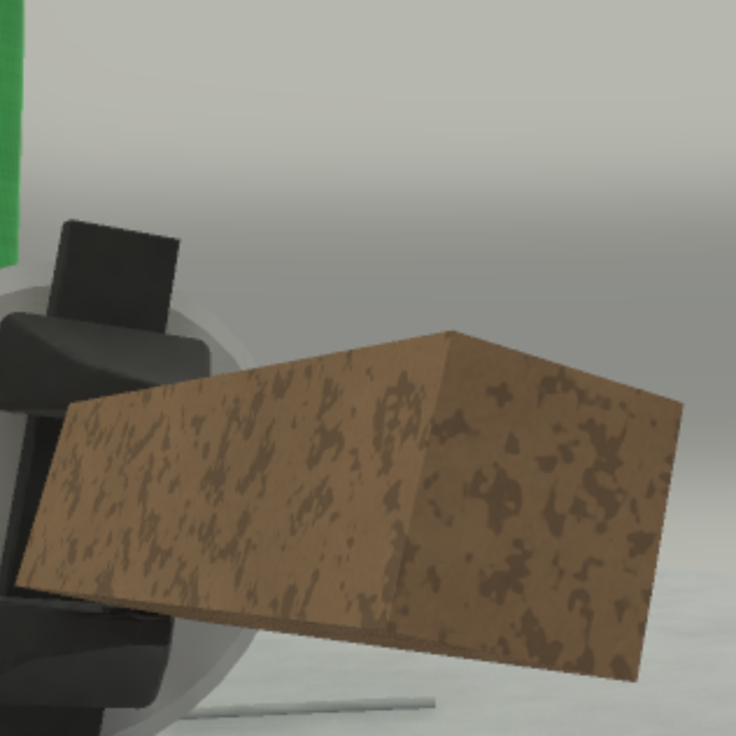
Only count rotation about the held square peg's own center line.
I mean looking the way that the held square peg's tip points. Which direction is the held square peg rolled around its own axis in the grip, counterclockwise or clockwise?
Counterclockwise

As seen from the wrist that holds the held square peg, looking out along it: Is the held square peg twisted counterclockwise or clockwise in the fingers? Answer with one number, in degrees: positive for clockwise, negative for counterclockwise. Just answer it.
-7

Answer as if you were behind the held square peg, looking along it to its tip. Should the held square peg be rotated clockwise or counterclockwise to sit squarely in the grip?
Clockwise

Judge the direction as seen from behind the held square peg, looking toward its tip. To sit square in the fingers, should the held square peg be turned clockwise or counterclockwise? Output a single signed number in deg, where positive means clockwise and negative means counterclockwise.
7

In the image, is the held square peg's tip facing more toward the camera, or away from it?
Toward
